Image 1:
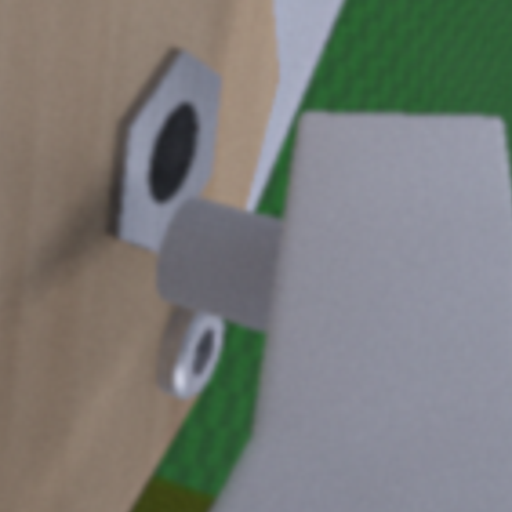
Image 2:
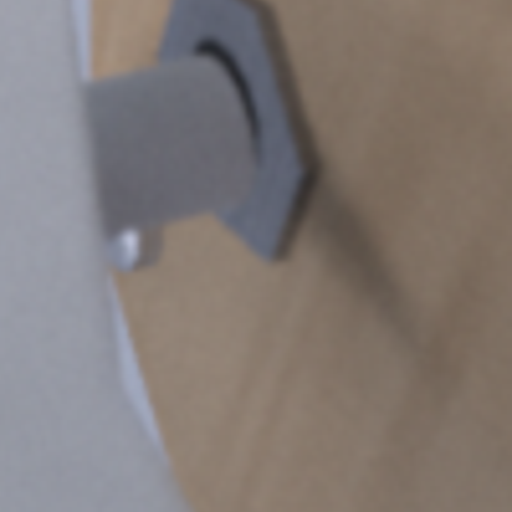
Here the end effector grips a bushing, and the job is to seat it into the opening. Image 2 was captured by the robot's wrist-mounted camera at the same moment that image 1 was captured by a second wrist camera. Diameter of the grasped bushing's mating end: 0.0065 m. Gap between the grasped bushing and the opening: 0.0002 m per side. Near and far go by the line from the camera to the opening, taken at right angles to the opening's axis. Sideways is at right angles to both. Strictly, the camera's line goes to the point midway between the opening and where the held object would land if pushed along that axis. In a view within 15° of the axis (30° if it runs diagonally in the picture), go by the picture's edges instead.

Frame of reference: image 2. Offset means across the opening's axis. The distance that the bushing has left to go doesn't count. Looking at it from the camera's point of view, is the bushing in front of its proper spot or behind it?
front
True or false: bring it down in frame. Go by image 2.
False
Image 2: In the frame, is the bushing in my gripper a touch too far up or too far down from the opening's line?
down
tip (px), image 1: (181, 248)
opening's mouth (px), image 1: (174, 152)
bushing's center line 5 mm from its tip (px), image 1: (252, 269)
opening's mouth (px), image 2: (223, 109)
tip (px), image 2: (218, 129)
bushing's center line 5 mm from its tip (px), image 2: (118, 153)
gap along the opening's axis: 3.1 mm
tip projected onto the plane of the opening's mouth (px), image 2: (279, 114)
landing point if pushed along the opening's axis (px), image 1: (139, 235)
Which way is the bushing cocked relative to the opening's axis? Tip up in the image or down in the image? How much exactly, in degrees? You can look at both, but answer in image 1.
0°
